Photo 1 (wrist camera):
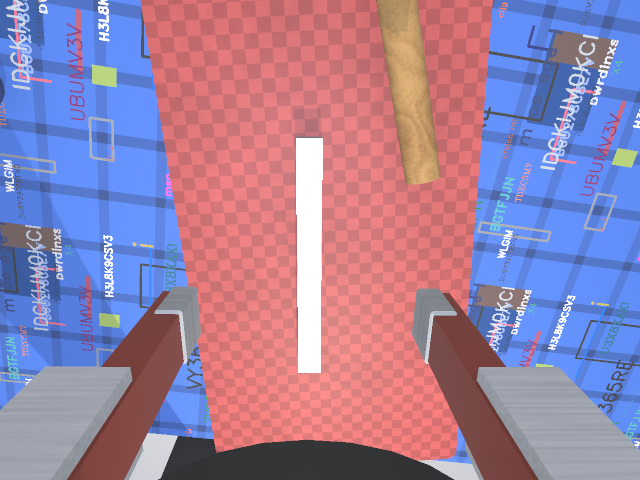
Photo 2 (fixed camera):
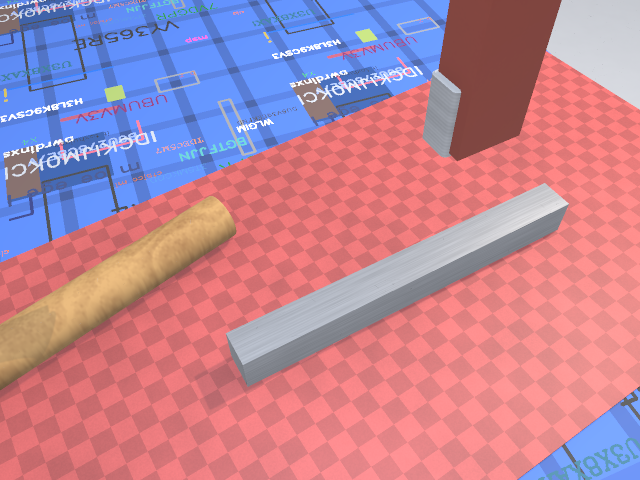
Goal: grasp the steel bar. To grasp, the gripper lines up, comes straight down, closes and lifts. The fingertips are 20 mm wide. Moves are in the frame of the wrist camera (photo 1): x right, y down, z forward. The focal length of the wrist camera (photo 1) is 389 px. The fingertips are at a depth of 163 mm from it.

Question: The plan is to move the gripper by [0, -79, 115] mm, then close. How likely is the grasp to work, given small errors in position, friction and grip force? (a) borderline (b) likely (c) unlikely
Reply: a

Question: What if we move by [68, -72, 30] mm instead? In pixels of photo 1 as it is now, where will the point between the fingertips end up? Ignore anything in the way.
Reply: [445, 156]

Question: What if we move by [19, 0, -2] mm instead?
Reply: [352, 312]

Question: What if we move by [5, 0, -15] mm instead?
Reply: [318, 319]

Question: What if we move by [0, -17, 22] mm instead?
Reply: [309, 268]

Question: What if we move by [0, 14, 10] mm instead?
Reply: [308, 339]

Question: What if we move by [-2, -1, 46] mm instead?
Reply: [306, 293]

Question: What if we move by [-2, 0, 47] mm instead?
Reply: [306, 295]

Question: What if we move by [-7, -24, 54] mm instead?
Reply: [298, 250]
